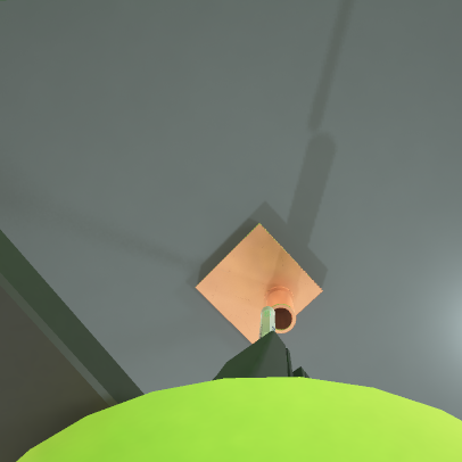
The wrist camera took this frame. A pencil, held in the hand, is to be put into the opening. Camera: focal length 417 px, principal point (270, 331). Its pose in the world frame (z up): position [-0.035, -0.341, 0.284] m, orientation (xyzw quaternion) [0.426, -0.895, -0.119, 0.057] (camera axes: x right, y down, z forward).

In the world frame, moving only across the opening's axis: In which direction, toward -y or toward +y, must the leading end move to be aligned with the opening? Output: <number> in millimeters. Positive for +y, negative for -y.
-2.8

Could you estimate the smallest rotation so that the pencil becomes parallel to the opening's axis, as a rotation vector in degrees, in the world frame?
[0, 0, 0]

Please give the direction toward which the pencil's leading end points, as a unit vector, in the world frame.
[0.00, 0.00, -1.00]

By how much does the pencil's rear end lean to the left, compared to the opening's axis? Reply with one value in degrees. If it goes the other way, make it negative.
0.0

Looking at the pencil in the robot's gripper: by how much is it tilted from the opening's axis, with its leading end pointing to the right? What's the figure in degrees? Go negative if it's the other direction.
0.0

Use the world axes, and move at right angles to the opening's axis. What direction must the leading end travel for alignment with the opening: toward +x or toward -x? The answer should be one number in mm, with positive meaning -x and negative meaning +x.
8.1

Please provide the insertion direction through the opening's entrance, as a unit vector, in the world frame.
[0.00, 0.00, -1.00]

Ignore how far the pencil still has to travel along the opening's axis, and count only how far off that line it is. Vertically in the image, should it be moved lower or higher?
Lower

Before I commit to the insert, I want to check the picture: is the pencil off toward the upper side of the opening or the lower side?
It's off toward the upper side in the picture.
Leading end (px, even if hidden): (267, 312)
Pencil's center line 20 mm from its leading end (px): (267, 321)
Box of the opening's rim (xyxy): [269, 307, 292, 329]
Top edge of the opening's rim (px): (280, 307)
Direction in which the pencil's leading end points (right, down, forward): [0.00, -0.26, 0.97]
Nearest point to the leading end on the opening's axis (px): (281, 320)
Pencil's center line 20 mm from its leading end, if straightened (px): (267, 321)
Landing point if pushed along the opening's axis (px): (267, 311)
